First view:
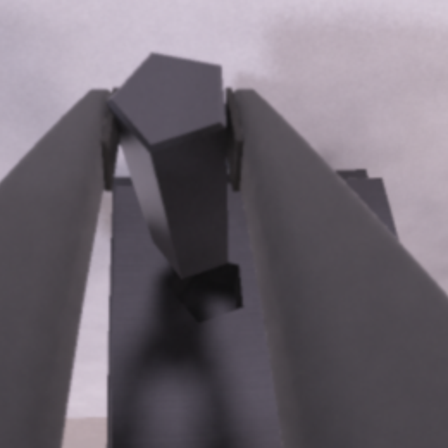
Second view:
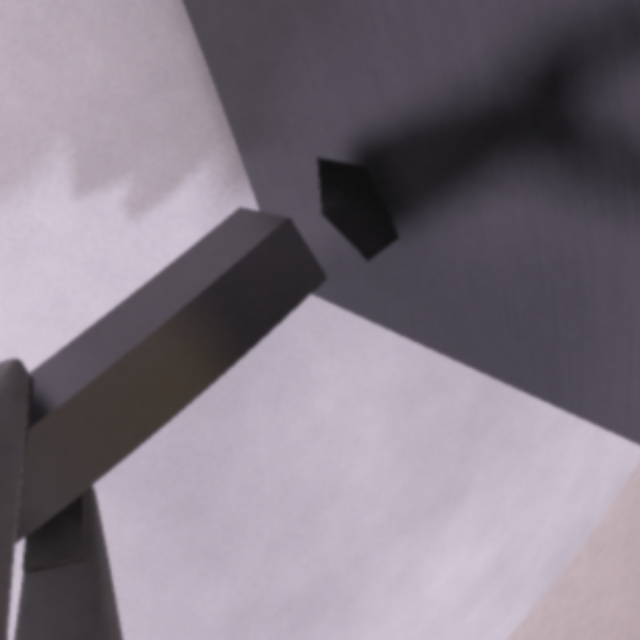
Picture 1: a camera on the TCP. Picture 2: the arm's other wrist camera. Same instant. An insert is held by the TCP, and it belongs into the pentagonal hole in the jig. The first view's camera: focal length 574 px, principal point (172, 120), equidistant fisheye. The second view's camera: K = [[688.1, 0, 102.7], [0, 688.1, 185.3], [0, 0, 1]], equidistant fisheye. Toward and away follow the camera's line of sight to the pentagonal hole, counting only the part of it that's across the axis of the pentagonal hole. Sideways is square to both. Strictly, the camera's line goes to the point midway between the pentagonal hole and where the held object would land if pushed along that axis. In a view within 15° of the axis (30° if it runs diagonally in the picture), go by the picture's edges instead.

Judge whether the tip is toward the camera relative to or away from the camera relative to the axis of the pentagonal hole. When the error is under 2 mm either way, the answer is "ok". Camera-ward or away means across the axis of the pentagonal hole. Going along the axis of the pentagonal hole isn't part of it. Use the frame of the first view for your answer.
away
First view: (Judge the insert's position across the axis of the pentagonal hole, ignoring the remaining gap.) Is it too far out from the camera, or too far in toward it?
Too far out from the camera, 5.5 mm.
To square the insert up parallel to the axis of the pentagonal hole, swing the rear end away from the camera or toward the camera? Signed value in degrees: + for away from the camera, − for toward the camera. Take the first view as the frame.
7.4
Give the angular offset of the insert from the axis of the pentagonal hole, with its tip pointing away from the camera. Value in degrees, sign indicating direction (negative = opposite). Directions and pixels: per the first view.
7.4
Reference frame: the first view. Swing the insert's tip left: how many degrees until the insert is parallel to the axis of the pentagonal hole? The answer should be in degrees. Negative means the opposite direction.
4.5
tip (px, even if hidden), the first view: (194, 242)
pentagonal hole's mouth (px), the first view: (209, 287)
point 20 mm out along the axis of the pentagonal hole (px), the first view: (215, 240)
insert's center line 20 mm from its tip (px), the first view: (187, 198)
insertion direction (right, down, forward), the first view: [0.00, 0.64, 0.77]
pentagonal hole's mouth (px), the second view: (353, 208)
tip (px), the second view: (283, 249)
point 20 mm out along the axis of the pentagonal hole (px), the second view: (227, 289)
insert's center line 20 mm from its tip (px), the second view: (169, 347)
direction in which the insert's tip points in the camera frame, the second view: [0.77, -0.55, 0.33]
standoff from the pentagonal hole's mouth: 8.2 mm
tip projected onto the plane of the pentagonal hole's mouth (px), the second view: (329, 219)
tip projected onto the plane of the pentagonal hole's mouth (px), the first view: (193, 260)
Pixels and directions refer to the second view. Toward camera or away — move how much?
6.7 mm toward the camera.
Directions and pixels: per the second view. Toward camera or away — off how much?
6.7 mm away from the camera.
